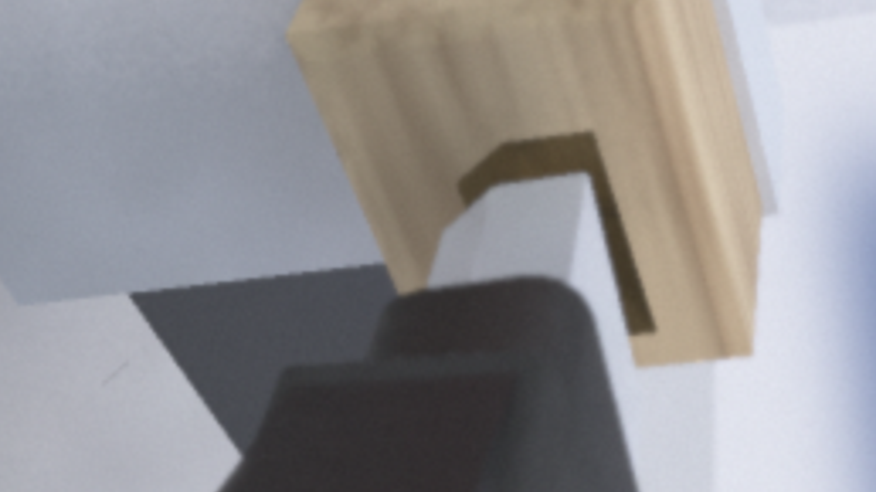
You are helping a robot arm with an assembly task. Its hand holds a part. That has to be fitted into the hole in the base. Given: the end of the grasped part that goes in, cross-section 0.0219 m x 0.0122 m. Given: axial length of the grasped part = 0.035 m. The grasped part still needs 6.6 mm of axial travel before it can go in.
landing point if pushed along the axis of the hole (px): [553, 245]
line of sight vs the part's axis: 34 deg
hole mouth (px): [554, 245]
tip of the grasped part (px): [541, 299]
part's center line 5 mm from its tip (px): [535, 335]

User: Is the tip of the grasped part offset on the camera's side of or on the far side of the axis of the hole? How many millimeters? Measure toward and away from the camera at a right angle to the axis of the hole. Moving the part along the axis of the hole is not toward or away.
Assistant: far side, 0.1 mm

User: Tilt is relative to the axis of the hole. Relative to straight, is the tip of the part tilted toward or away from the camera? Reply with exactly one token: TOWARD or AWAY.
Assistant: AWAY

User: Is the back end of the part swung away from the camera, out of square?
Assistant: No
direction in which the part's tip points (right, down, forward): [0.03, -0.48, 0.88]
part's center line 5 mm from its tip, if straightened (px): [532, 343]

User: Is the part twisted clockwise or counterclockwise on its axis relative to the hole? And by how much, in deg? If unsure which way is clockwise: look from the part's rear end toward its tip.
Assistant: clockwise, 2 deg

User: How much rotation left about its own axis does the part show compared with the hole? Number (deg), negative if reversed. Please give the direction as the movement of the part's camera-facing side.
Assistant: -2
